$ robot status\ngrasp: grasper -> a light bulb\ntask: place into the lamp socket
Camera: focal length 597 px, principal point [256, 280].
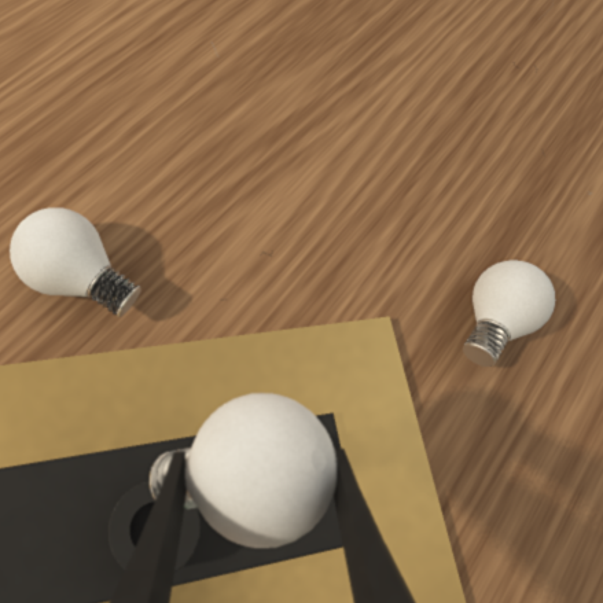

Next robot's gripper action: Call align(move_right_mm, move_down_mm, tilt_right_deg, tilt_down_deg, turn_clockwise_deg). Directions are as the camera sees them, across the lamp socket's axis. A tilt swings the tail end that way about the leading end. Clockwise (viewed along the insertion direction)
align(-1.5, 11.7, -33, 2, 0)

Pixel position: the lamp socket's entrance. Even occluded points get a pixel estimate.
[155, 528]

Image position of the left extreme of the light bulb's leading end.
[148, 478]

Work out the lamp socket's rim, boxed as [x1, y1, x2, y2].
[129, 501, 180, 555]

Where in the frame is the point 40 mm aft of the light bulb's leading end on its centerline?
[289, 464]

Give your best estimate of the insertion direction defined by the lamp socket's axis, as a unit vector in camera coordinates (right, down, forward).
[-0.21, 0.36, 0.91]

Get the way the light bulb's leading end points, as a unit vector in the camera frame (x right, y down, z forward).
[-0.70, 0.30, 0.64]

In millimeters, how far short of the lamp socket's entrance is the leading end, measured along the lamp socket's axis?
Hard to tell when looking along the axis: roughly 30 to 50 mm. A side view would help.
